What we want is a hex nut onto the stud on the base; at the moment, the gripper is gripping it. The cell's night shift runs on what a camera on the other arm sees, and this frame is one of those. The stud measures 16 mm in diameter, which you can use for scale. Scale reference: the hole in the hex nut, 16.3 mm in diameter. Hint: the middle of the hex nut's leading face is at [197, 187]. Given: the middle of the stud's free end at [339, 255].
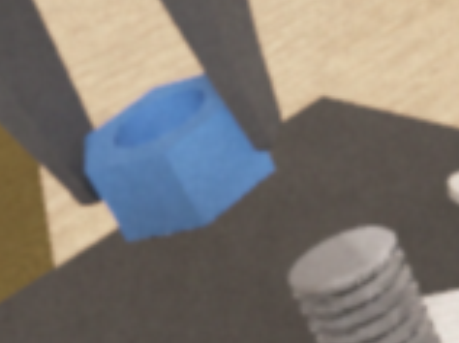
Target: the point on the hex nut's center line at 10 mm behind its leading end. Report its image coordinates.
[169, 136]

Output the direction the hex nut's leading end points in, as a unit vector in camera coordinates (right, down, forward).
[0.42, 0.81, 0.40]

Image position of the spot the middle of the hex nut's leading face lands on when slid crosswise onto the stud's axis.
[317, 207]

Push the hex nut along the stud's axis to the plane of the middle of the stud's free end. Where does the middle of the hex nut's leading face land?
[216, 225]

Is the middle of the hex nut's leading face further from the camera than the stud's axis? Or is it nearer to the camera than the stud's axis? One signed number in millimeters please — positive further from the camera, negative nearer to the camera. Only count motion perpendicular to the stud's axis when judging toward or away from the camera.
+36.0

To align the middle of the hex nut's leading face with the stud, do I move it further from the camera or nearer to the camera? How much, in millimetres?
Nearer, 36.0 mm

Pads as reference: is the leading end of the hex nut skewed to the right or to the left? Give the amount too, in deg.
0 degrees

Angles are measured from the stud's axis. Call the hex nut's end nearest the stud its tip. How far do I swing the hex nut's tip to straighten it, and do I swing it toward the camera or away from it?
9°, toward the camera

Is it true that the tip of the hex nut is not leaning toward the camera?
Yes

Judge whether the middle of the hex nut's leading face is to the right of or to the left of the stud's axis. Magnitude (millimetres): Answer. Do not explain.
Left, 14.4 mm

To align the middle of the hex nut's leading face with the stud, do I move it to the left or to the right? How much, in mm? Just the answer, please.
Right, 14.4 mm

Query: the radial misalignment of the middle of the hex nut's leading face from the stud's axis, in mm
38.8 mm
